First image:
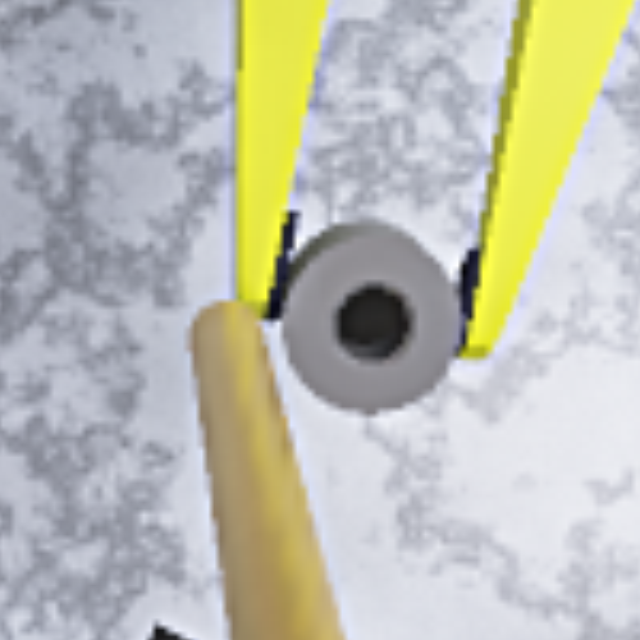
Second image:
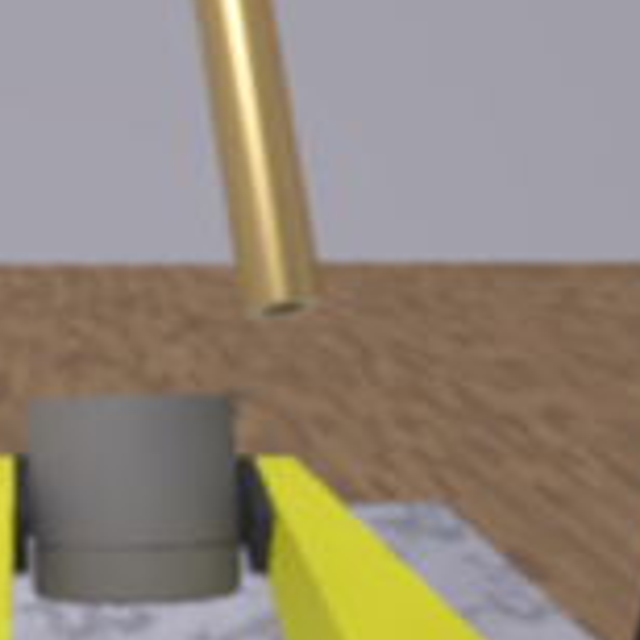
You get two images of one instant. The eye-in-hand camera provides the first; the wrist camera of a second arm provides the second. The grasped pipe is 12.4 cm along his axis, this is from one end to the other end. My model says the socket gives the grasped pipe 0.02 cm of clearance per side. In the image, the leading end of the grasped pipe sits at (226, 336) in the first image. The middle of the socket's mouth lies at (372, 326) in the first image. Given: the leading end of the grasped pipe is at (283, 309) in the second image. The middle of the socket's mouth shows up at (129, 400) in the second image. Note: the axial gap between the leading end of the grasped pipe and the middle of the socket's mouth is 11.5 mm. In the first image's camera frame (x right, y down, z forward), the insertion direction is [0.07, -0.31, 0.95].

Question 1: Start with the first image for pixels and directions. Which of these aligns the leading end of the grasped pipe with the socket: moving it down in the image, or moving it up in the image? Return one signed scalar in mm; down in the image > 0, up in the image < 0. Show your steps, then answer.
Leading end at (226, 336), socket at (372, 326)
Gap along the axis ≈ 11.5 mm
Pushed straight in, it lands at (226, 324)
Its miss has a component of 0.8 px up in the image
Scale that way ≈ 6.91 px/mm
Offset = 0.8 / 6.91 = 0.1 mm
Answer: 0.1

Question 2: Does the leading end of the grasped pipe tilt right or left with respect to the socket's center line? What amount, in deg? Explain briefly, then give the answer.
Leading end at (226, 336)
50 mm back along its center line: (251, 464)
If it were straight, that would be at (222, 408)
The difference has a component of 30.0 px right
At about 8.91 px/mm, that's 30.0 / 8.91 = 3.4 mm
Its rear end leans asin(3.4 / 50) = 4° that way, so its leading end points left
Answer: left, 4°

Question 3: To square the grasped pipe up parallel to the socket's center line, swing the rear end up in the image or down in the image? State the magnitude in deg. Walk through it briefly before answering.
Leading end at (226, 336)
50 mm back along its center line: (251, 464)
If it were straight, that would be at (222, 408)
The difference has a component of 57.0 px down in the image
At about 8.73 px/mm, that's 57.0 / 8.73 = 6.5 mm
Its rear end leans asin(6.5 / 50) = 7° that way, so its leading end points up in the image
Answer: up, 7°
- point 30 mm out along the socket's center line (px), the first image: (389, 362)
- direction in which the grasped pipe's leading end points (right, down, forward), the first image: [0.00, -0.44, 0.90]
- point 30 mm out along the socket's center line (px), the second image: (121, 165)
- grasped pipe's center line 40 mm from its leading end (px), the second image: (236, 24)
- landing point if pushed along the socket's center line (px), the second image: (287, 397)

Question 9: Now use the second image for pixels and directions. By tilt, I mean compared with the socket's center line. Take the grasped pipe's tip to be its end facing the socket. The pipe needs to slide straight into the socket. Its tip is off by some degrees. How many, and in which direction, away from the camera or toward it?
6 degrees, toward the camera.

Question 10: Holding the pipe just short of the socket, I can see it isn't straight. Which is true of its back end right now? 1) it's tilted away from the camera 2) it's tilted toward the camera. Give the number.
1

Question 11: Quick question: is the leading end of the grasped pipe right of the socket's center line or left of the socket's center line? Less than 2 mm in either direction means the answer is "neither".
right

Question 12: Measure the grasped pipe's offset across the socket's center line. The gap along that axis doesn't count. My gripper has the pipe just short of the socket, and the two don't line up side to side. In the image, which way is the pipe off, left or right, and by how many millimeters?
Right, 19.8 mm
